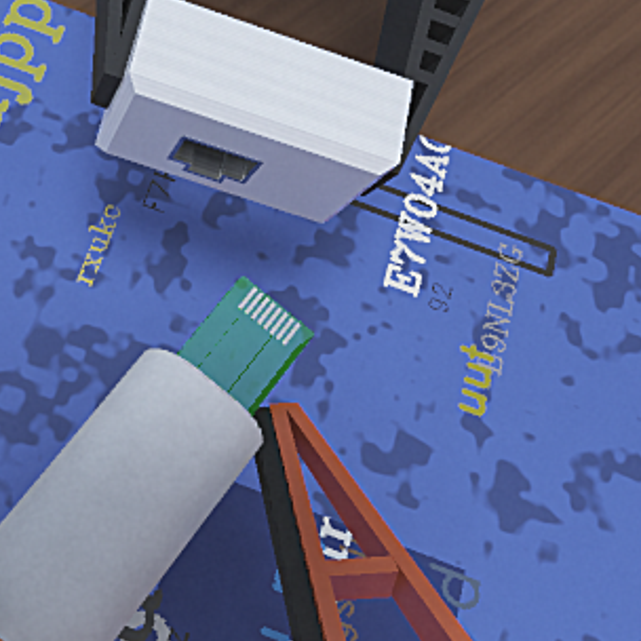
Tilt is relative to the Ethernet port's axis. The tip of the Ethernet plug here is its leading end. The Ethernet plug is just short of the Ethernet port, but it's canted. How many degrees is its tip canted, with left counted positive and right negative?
-24°
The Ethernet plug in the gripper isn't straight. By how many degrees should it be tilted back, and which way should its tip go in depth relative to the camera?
6°, tip toward the camera
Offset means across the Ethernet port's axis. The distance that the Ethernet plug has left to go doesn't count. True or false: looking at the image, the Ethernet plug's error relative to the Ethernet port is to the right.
True
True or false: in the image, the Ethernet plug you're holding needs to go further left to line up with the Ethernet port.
True
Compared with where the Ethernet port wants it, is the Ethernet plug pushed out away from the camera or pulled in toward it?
Pulled in
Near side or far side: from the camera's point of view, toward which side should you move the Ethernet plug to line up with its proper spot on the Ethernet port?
Far side
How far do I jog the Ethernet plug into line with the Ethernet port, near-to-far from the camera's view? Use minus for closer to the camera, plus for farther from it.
+16.4 mm
